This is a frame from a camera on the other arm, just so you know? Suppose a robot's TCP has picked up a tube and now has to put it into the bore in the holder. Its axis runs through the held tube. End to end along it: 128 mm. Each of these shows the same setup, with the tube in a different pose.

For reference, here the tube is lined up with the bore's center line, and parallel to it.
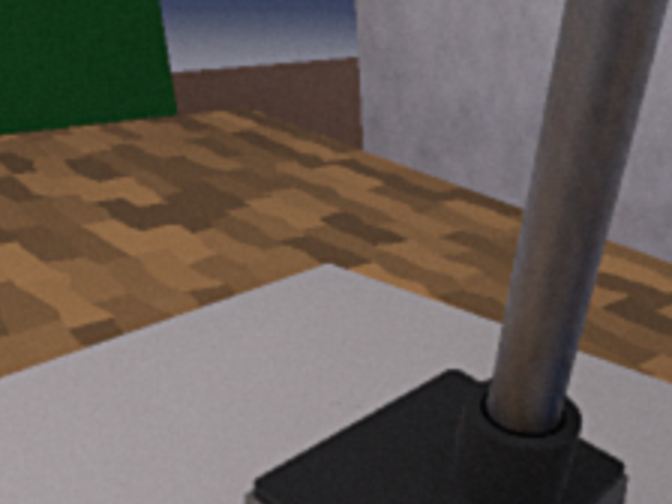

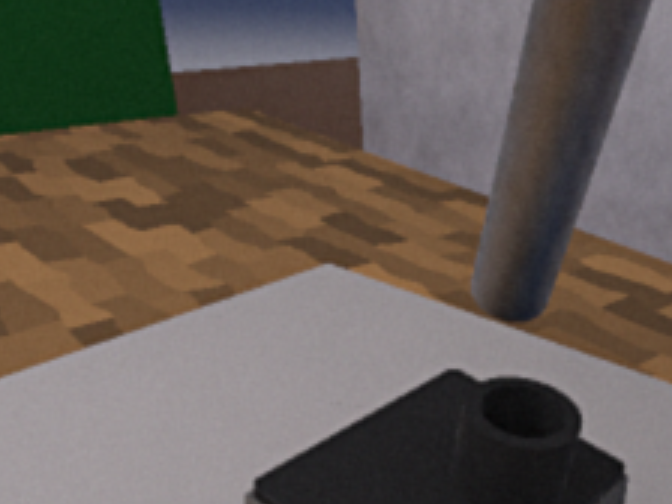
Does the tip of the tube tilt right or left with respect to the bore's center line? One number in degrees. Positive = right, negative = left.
-3.6

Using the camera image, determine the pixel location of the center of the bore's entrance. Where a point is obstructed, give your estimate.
(523, 410)

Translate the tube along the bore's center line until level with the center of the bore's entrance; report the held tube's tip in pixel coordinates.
(490, 394)

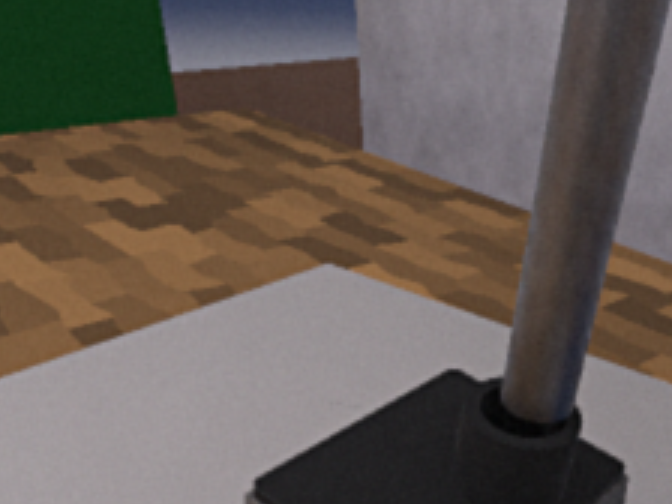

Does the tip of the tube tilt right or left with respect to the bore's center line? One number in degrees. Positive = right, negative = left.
+1.5

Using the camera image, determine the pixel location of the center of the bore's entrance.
(523, 410)

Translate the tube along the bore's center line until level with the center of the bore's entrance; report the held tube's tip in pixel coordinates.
(535, 408)

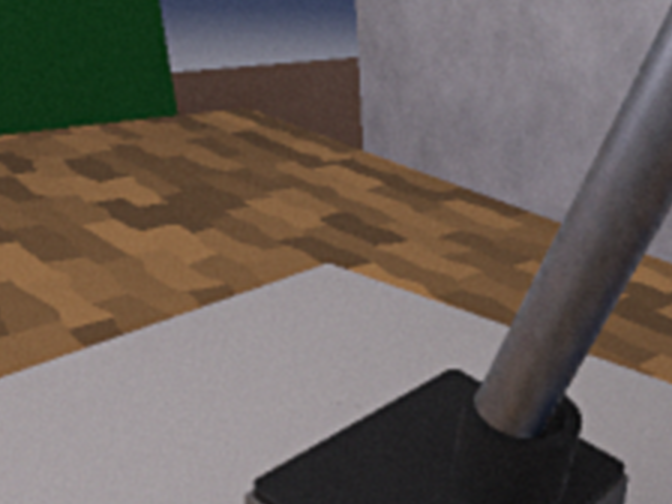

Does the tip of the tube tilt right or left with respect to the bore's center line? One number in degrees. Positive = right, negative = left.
-13.7

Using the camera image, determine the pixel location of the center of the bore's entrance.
(523, 410)

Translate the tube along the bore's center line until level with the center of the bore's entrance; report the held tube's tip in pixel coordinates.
(508, 421)

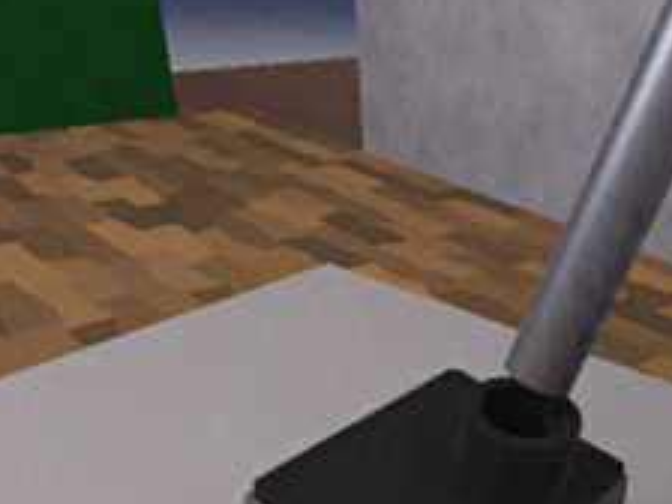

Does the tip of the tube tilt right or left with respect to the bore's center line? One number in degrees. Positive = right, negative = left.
-11.5

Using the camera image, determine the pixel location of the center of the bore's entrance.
(523, 410)

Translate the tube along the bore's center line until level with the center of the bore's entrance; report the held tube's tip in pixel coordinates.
(533, 391)

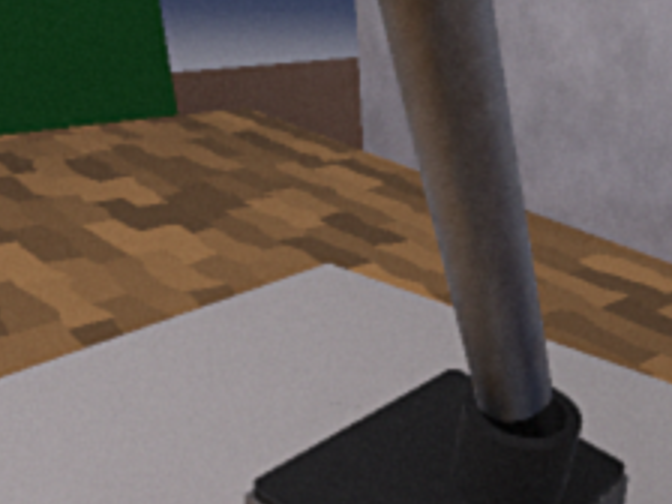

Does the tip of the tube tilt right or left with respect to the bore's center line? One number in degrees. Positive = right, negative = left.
+16.8

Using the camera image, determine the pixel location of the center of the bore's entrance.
(523, 410)

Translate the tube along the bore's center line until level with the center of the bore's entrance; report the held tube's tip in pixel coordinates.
(509, 416)

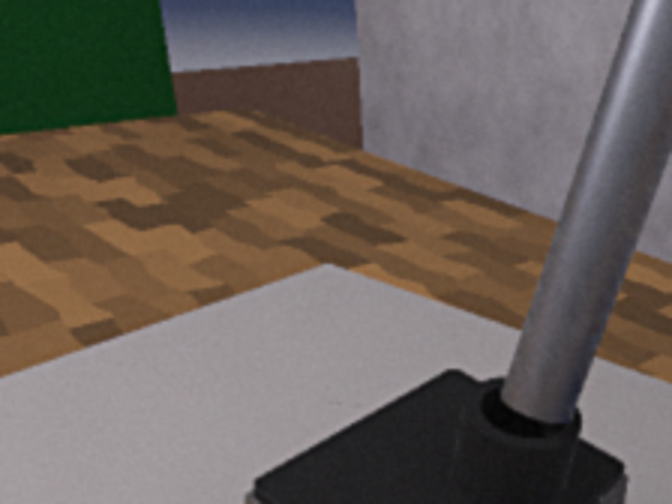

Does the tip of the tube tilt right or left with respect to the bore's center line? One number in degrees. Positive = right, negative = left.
-5.9

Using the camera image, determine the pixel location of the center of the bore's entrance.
(523, 410)

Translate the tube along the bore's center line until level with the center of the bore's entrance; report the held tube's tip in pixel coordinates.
(534, 414)
